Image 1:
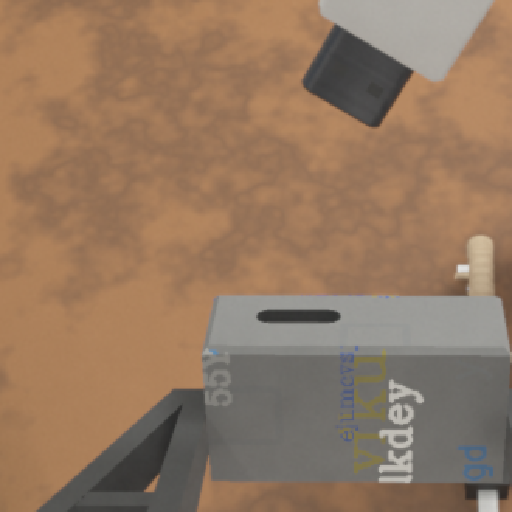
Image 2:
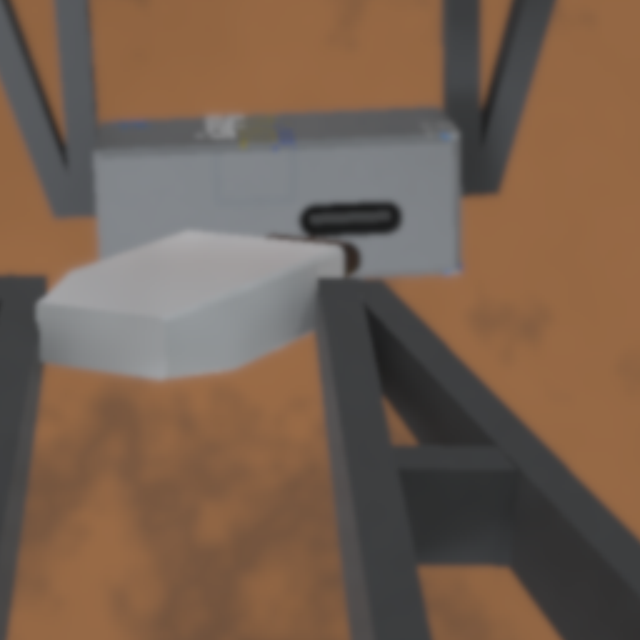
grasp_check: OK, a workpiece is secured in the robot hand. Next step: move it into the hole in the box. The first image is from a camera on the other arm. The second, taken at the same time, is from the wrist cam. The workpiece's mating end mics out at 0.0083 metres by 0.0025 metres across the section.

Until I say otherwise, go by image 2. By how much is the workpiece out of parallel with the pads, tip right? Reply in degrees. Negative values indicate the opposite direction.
31
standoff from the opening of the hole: 23.2 mm
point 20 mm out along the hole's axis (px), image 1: (293, 129)
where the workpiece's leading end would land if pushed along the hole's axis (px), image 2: (296, 193)
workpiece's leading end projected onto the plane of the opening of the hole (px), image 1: (341, 327)
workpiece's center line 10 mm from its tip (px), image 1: (396, 11)
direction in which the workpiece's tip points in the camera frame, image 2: [0.53, -0.19, 0.83]
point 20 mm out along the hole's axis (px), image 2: (370, 273)
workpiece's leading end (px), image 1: (339, 105)
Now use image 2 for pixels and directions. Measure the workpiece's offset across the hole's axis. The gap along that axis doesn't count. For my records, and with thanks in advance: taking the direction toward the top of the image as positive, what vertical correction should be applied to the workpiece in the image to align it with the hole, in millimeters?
-2.2 mm
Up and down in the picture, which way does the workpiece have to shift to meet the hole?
Down
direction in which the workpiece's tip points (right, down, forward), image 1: [-0.51, 0.71, 0.48]
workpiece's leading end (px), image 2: (311, 253)
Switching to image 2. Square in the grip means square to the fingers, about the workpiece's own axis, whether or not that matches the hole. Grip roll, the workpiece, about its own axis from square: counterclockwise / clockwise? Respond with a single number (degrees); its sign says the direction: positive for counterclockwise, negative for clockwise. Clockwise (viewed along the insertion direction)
2
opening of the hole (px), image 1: (298, 316)
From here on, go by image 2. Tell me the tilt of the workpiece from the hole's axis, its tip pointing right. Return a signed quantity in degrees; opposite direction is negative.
31
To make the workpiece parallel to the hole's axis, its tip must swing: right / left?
left
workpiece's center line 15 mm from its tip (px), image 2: (207, 296)
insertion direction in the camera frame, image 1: [0.00, 0.85, 0.53]
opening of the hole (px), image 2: (350, 219)
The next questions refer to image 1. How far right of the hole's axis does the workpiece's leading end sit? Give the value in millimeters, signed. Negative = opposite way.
4.3
